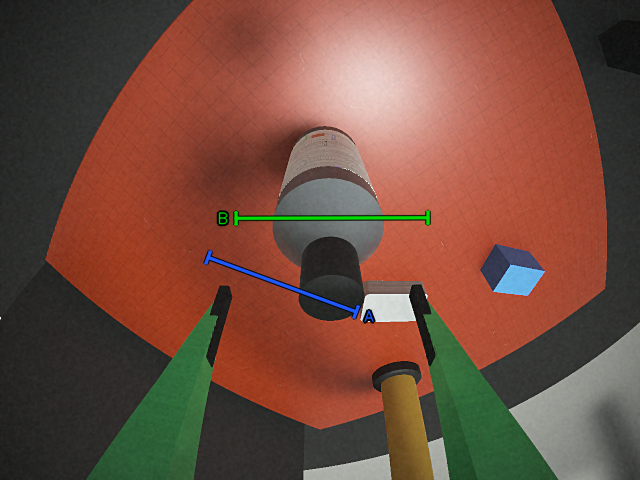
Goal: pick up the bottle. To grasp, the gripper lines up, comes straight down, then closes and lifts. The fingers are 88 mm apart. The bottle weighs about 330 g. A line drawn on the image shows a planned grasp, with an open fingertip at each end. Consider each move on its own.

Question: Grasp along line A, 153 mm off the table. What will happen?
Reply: The fingers miss it, and close on air.

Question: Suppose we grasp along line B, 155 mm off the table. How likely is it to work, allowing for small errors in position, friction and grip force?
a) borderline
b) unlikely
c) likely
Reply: b
